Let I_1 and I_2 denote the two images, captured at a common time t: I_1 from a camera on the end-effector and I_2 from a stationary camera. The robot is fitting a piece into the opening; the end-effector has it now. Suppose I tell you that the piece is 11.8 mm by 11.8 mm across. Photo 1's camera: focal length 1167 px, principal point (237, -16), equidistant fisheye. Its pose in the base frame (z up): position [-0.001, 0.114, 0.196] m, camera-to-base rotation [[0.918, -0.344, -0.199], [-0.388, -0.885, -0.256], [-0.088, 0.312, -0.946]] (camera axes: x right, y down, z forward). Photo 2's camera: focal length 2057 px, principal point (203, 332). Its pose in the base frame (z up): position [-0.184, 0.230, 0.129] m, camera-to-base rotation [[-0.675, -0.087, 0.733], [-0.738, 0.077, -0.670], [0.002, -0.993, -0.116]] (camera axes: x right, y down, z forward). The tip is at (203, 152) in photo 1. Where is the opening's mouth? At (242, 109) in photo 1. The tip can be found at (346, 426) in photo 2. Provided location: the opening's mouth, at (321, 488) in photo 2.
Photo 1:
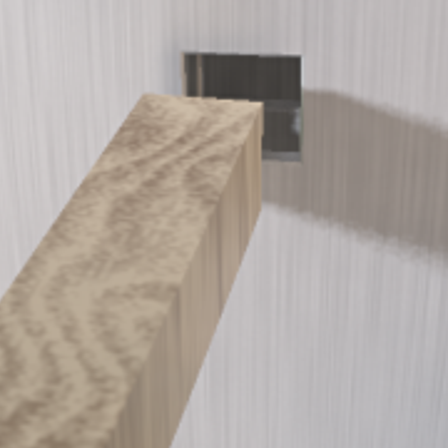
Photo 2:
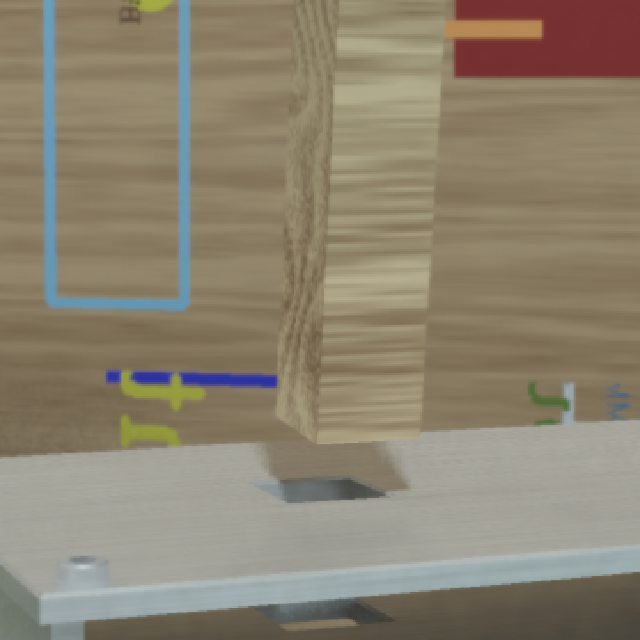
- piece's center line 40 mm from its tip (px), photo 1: (76, 396)
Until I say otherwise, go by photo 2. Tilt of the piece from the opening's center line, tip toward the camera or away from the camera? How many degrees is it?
away, 6 degrees
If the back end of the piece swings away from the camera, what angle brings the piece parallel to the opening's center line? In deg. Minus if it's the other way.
6
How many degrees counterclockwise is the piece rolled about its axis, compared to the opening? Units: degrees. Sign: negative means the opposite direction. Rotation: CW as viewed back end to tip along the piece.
0
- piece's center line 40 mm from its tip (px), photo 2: (365, 53)
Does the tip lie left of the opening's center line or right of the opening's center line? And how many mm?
right, 2.6 mm
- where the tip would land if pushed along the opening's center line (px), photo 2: (346, 493)
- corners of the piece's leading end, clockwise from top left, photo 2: (275, 415), (374, 409), (419, 438), (317, 444)
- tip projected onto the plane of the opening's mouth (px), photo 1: (211, 121)
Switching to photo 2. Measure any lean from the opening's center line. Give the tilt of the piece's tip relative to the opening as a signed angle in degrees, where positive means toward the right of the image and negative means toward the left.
-2°
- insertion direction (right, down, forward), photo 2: [0.00, 0.99, 0.12]
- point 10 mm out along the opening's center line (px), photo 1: (233, 152)
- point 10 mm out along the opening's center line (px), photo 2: (322, 398)
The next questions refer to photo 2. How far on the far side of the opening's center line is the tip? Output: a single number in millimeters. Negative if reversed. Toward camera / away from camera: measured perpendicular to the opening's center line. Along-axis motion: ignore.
-2.5
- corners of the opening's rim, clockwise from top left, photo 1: (183, 54), (301, 57), (299, 163), (186, 159)
